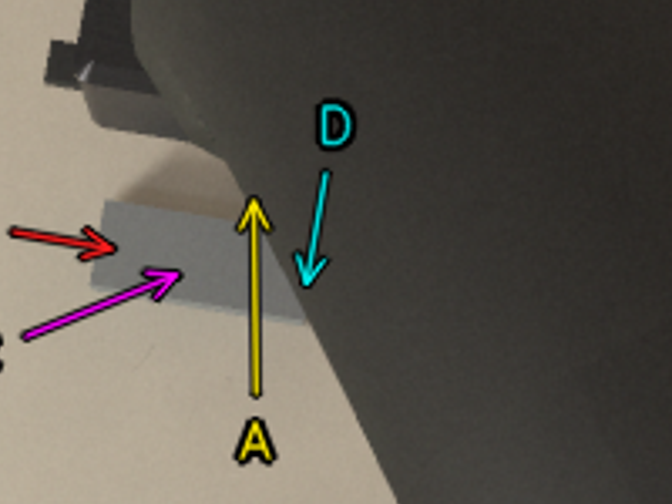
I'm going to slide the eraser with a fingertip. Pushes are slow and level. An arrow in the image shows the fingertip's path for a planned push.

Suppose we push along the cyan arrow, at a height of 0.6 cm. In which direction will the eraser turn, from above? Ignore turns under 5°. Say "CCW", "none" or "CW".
CW
